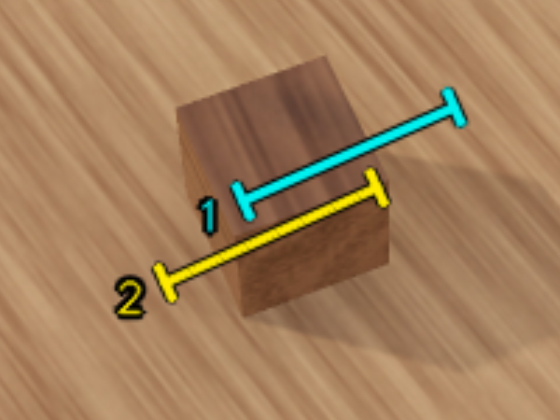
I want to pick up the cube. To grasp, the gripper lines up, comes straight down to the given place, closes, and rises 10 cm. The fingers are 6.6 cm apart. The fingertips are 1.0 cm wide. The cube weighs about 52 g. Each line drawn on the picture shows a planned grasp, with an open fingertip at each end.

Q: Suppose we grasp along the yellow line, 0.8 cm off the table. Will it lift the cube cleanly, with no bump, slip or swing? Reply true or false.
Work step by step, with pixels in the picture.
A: Open fingertips: [165, 282] and [376, 187]
Way in: clear.
The fingers overlap it by 3.6 cm from their tips.
Width at the pads: 4.4 cm
Once gripped, the pads press on it head-on.
Weight: about 52 g
Center of mass: [284, 187], 0.4 cm horizontally from the middle of where it's gripped
The pads can hold that.
Answer: true
